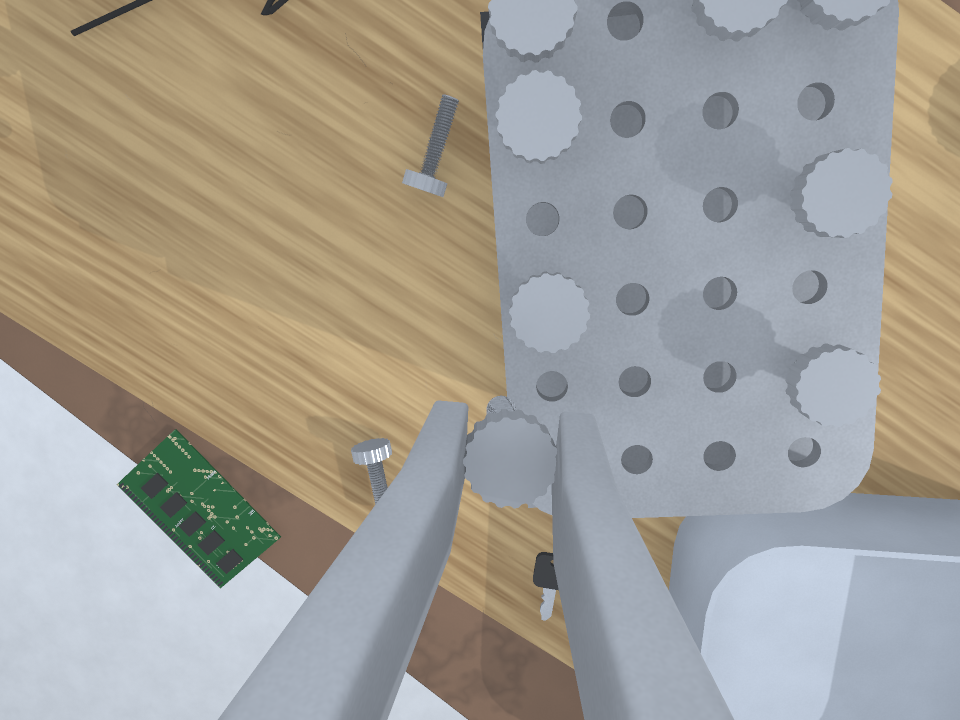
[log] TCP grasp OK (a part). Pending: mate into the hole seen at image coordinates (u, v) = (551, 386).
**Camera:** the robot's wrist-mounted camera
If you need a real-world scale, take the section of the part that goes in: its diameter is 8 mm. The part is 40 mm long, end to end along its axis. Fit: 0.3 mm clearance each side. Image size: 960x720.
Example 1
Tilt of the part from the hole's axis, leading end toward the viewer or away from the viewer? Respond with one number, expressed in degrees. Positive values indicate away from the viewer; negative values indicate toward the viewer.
1

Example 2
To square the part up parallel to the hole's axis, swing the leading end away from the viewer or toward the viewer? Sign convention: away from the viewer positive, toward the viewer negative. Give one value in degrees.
-1

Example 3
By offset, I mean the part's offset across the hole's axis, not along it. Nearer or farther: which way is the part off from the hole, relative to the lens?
Farther

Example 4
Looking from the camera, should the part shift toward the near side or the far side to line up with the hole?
Near side

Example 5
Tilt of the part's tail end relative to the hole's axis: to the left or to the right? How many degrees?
5° right

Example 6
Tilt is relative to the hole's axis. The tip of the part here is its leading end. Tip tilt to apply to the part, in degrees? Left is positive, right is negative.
-5°
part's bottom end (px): (500, 409)
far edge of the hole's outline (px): (551, 401)
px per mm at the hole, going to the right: 3.7
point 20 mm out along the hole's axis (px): (555, 407)
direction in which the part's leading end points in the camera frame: [-0.02, -0.19, 0.98]

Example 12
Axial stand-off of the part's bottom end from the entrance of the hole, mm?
Hard to tell from nearly end-on: about 0 to 11 mm. A look from the side would settle it.
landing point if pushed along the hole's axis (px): (502, 402)
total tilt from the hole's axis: 6°
